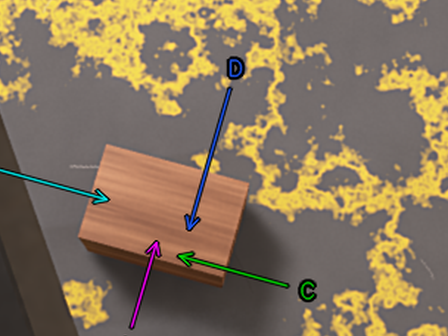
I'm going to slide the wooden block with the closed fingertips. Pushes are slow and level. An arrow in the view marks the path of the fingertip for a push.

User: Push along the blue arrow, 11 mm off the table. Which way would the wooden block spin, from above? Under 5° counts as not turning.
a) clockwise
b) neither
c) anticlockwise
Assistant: a

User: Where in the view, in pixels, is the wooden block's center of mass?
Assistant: [165, 218]

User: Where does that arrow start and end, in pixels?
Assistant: From [229, 88] to [189, 228]
